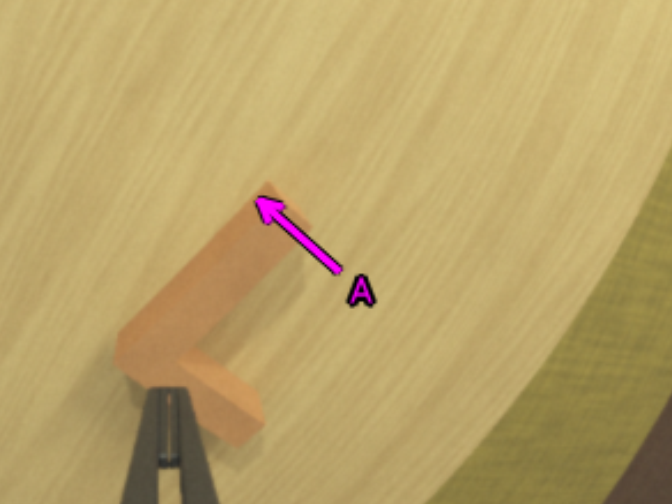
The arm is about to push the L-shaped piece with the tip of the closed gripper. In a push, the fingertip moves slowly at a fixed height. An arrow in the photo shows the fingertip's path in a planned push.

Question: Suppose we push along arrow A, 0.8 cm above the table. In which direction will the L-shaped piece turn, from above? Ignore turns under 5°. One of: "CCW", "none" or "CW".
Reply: CCW
